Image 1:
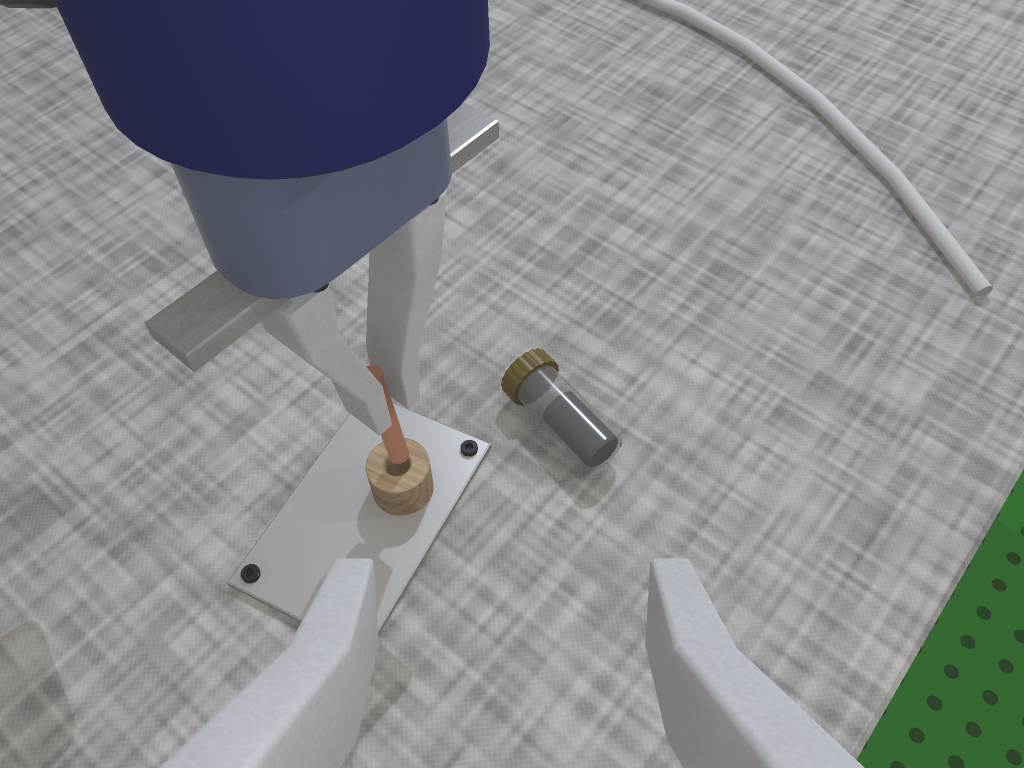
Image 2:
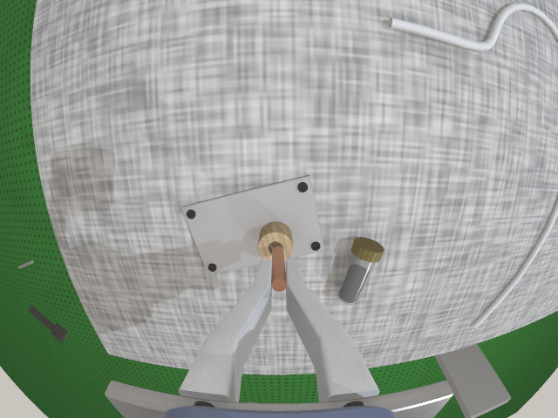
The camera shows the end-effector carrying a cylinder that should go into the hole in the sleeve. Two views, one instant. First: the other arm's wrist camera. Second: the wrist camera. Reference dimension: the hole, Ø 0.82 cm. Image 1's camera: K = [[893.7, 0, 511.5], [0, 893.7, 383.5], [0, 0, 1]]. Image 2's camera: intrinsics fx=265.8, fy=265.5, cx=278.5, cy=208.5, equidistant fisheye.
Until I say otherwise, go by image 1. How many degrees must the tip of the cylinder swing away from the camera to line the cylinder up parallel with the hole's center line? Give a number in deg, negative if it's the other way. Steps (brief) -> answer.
If it were straight, the cylinder would be seen about 32° from end-on
It's seen about 39° from end-on
Its rear end leans 39 - 32 = 7° away from the camera, so its tip points towards the camera
Answer: 7
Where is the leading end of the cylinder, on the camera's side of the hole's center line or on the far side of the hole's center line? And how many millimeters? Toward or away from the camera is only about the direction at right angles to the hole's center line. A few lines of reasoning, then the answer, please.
Image 1: tip at (399,455), hole at (397,463)
Image 2: tip at (278,251), hole at (275,248)
Let g be the gap along the axis, d the offset away from image 1's camera, and s the offset to the right in image 1
s ≈ 1.2 mm
In image 1 it looks 2.4 mm out along the axis: 0.53 g + 0.85 d = 2.4
In image 2 it looks 1.6 mm out along the axis: 0.49 g - 0.74 d + 0.47 s = 1.6
Solving: g = 3.3 mm, d = 0.8 mm
Answer: Far side, 0.8 mm
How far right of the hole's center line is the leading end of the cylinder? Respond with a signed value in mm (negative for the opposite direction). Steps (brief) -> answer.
Tip at (399,455), hole at (397,463)
Gap along the axis ≈ 3.3 mm
Pushed straight in, it lands at (400,460)
Its miss has a component of 3.8 px right
Scale that way ≈ 3.17 px/mm
Offset = 3.8 / 3.17 = 1.2 mm
Answer: 1.2
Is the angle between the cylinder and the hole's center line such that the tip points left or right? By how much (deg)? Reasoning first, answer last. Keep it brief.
Tip at (399,455)
10 mm back along its center line: (392,435)
If it were straight, that would be at (395,438)
The difference has a component of 2.0 px left
At about 3.29 px/mm, that's 2.0 / 3.29 = 0.6 mm
Its rear end leans asin(0.6 / 10) = 3° that way, so its tip points right
Answer: Right, 3 degrees
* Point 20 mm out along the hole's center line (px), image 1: (389,429)
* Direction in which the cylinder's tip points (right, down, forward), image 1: [0.11, 0.66, 0.74]
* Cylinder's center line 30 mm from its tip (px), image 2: (278,275)
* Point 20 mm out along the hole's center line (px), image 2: (275,267)
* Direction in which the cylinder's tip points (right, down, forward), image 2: [-0.02, -0.22, 0.98]
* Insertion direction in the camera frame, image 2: [0.00, -0.35, 0.94]
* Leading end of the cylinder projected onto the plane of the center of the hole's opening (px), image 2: (278,248)
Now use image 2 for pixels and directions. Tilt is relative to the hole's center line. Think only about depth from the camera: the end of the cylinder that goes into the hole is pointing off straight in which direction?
Away from the camera
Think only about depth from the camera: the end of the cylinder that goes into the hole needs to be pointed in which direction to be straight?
Toward the camera
